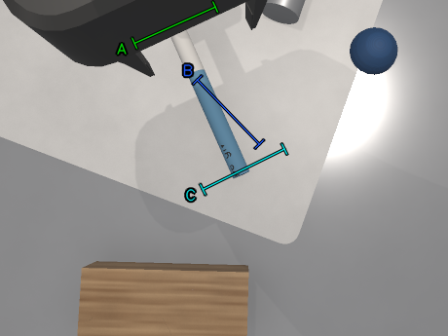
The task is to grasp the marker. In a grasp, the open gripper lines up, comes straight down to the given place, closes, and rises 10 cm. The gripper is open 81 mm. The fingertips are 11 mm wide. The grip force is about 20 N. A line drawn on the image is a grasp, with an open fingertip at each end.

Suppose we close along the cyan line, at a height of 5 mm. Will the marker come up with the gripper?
Yes
